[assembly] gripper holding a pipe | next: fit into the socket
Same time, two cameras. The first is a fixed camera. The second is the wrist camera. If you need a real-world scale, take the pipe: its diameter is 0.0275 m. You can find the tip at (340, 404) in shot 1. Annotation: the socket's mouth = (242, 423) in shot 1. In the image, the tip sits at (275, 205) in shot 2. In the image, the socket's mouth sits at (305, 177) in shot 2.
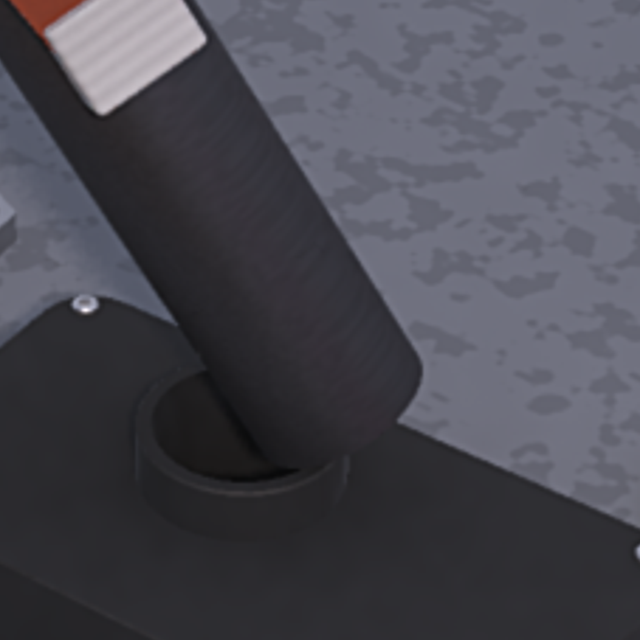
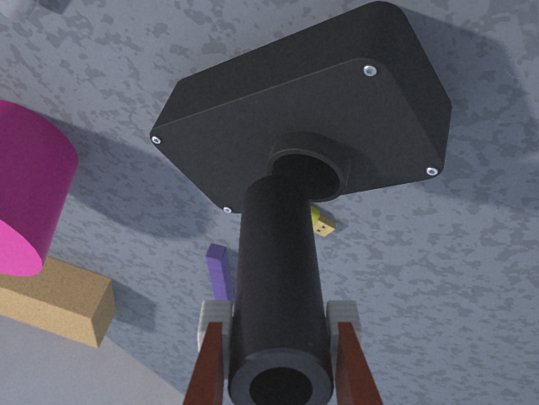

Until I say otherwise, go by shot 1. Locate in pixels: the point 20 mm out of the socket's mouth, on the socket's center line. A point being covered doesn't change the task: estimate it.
(245, 319)
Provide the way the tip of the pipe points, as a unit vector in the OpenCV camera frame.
[0.49, 0.75, 0.44]
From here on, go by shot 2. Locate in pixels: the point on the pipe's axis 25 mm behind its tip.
(276, 238)
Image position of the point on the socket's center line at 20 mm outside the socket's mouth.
(292, 218)
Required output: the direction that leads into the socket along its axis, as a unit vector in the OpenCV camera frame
[0.27, -0.79, 0.54]
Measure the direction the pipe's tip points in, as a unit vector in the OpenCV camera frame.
[-0.01, -0.49, 0.87]
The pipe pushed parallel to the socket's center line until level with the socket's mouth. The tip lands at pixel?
(281, 190)
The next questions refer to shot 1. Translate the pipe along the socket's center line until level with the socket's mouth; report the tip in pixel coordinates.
(338, 445)
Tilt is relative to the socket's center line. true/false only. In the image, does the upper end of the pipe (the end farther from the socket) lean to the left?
true
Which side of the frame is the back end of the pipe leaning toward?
Left
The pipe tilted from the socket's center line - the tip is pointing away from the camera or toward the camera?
toward
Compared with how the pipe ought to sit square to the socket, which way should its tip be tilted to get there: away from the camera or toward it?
Away from the camera
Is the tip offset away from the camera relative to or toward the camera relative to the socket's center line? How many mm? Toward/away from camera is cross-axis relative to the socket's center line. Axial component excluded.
toward, 4 mm
